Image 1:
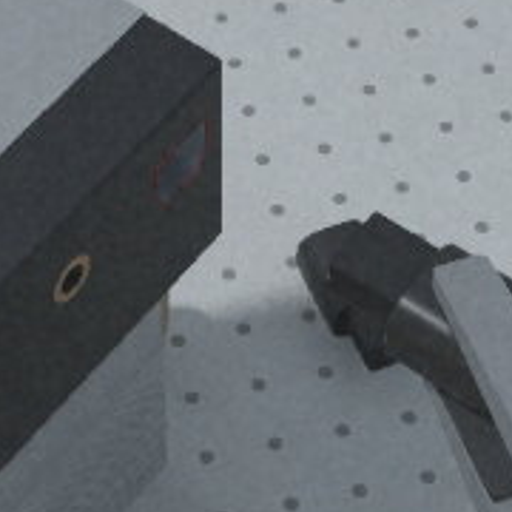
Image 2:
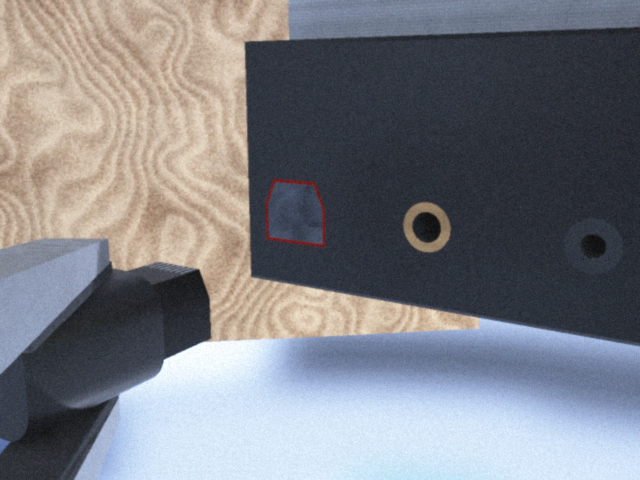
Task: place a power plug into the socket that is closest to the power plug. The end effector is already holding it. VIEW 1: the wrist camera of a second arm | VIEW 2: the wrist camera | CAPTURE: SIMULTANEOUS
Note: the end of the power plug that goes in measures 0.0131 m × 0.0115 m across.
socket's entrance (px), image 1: [180, 166]
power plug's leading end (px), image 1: [349, 255]
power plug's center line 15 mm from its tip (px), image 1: [424, 302]
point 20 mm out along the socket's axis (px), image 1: [272, 222]
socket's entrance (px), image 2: [294, 212]
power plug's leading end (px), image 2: [181, 298]
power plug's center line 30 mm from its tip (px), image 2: [24, 355]
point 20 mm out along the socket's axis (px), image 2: [233, 229]
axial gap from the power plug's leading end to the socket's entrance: 37.3 mm
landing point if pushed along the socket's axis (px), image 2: [305, 252]
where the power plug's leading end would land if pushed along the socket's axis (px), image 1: [170, 146]
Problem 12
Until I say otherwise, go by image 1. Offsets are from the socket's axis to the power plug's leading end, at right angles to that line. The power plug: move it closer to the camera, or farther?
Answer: Farther
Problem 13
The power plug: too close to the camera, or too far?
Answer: Too close
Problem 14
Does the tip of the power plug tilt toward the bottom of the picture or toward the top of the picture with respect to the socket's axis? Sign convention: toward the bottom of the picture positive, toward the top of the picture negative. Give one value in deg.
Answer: 0.0
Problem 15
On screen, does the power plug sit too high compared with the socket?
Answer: Yes
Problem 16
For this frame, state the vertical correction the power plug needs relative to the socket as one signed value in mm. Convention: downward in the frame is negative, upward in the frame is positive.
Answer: -2.0 mm
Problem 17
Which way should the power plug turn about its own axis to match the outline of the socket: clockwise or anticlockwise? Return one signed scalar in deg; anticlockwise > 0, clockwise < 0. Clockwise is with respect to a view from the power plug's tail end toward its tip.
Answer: 0.3
